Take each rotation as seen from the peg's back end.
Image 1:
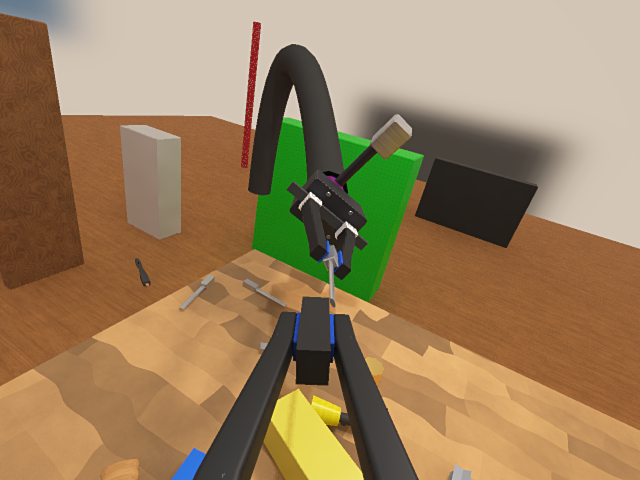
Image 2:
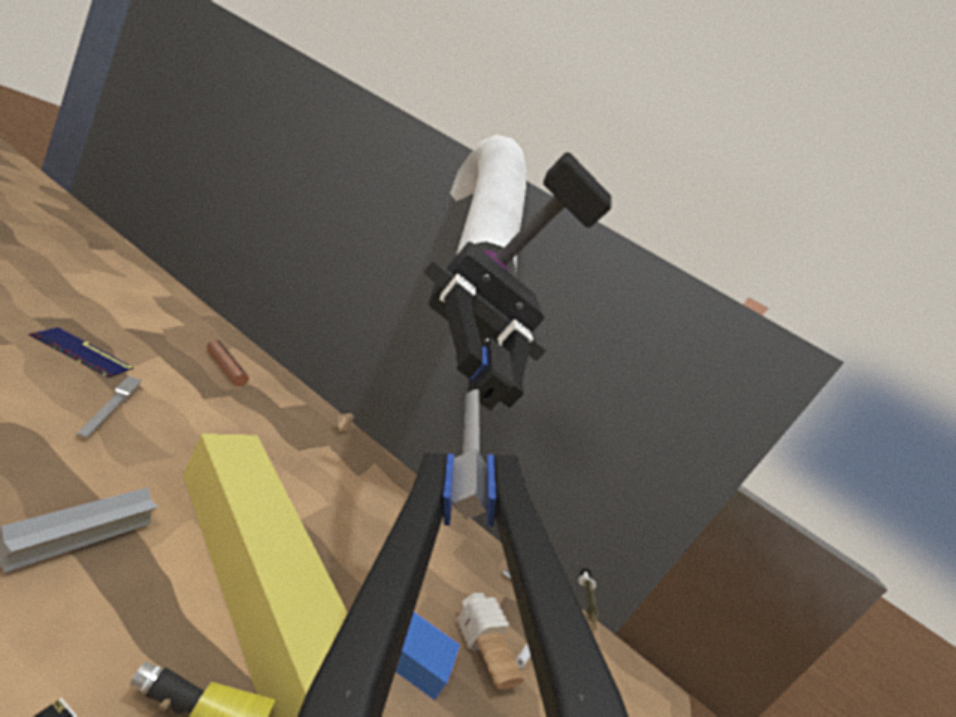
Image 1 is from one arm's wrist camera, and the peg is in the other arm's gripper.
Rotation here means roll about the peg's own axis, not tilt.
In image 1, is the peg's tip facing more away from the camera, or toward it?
toward

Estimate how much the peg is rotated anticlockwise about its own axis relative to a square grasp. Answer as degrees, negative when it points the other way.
29
